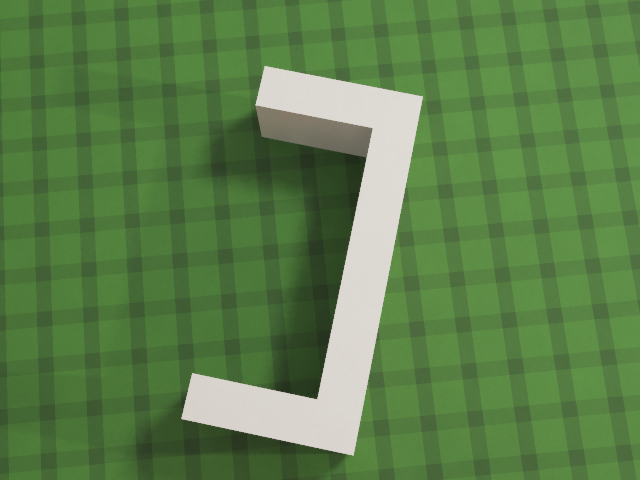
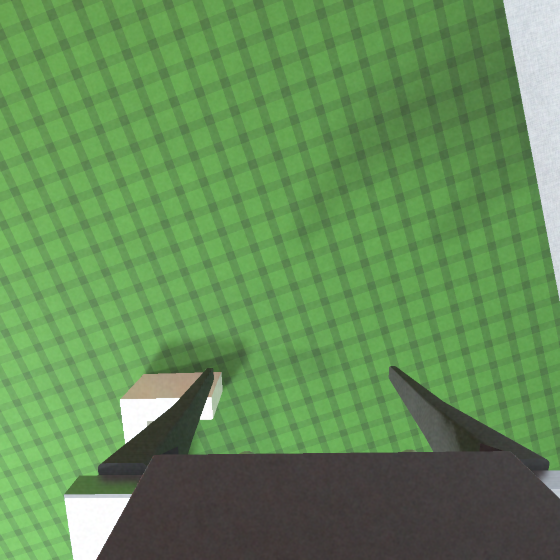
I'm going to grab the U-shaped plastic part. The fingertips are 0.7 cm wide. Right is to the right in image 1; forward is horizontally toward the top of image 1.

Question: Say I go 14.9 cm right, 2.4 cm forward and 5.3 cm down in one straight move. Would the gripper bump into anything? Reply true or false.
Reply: true
